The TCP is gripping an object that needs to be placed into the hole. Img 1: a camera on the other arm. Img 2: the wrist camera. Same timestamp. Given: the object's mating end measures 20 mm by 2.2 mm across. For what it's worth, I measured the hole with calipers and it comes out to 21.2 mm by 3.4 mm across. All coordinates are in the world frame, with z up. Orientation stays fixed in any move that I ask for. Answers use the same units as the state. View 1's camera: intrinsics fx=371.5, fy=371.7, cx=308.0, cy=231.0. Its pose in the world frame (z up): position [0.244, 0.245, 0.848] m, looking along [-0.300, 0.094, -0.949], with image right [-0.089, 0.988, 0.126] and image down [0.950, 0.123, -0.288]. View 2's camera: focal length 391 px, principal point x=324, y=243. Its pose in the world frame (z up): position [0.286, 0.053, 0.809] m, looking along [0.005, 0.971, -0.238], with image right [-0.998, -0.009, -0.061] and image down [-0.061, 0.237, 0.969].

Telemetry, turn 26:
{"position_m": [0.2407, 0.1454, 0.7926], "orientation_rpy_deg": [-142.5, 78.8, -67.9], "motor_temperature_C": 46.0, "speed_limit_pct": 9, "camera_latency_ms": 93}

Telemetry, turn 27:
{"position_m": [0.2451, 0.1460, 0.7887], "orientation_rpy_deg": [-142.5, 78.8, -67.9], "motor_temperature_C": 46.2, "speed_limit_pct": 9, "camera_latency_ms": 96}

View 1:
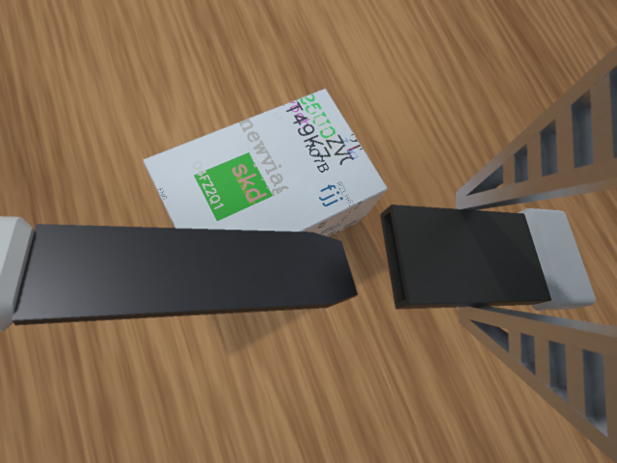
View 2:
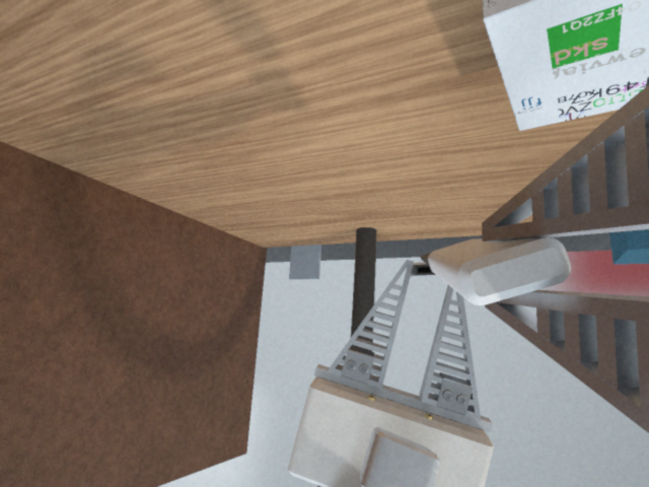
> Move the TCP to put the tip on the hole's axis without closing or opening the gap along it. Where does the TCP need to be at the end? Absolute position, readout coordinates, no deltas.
[0.2439, 0.1477, 0.7983]
